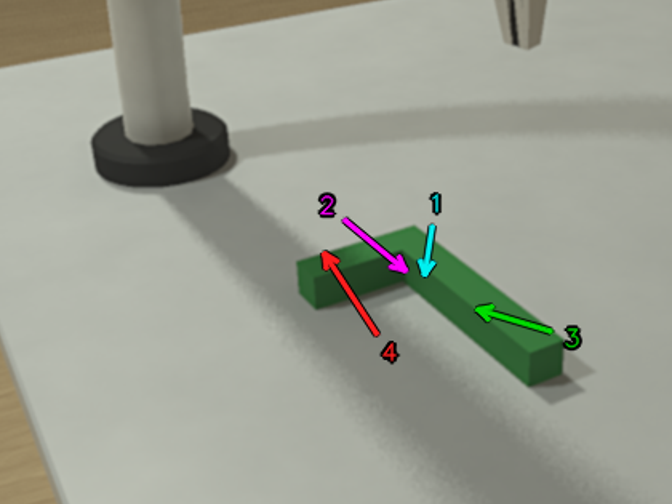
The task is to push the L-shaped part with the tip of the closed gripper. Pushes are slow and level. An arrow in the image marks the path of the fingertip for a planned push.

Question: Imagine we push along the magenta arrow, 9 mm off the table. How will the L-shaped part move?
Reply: It slides along with almost no turn.
